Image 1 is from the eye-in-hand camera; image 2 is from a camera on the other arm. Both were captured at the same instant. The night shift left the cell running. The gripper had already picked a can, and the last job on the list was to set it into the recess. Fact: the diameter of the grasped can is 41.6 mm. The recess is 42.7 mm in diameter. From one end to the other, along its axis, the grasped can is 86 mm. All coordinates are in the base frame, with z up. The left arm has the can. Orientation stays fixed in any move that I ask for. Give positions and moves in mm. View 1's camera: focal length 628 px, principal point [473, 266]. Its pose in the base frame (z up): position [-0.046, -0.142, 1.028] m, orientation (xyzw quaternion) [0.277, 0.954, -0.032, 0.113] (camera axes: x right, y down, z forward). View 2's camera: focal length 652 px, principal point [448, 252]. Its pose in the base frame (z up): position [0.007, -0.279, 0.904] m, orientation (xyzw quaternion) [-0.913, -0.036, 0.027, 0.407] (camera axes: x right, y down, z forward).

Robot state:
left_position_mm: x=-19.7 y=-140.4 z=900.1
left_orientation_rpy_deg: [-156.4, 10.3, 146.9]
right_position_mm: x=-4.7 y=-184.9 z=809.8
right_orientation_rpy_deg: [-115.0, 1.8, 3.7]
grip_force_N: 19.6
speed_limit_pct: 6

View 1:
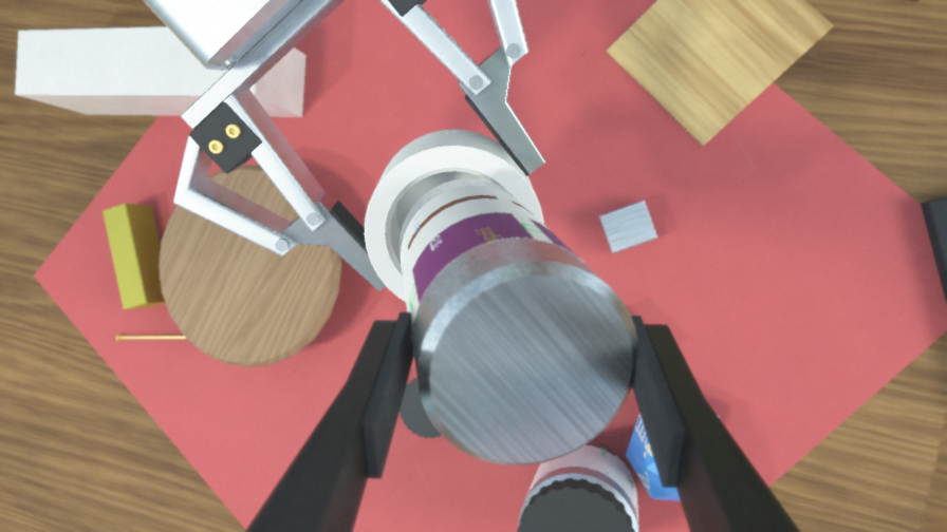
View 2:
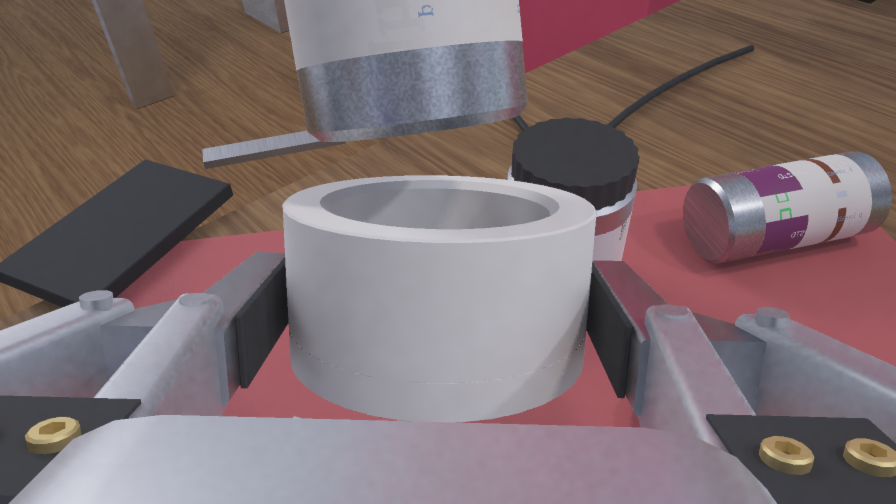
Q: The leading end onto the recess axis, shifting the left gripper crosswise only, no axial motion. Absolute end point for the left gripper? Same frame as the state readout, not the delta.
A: x=-15.5 y=-140.9 z=900.4
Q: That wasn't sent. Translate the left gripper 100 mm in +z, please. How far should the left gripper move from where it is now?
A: x=0.0 y=0.0 z=100.0
